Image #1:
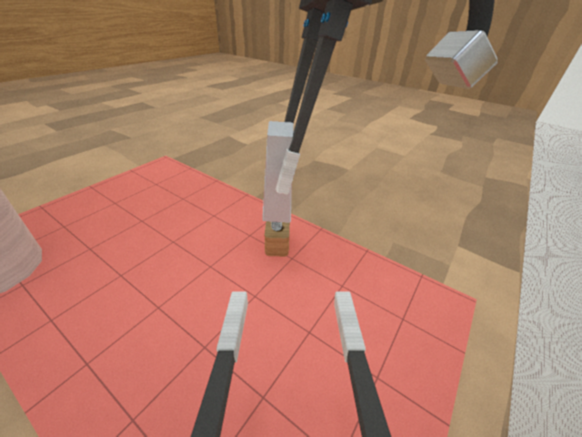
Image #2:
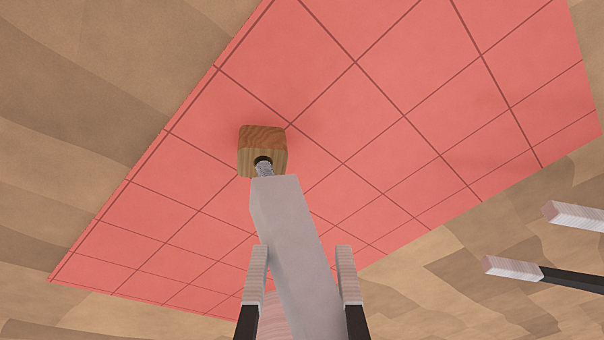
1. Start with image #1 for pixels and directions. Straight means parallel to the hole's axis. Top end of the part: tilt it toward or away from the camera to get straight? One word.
away
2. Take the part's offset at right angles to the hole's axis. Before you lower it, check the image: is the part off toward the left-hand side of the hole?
Yes
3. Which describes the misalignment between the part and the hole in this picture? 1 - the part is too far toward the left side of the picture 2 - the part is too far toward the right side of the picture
1
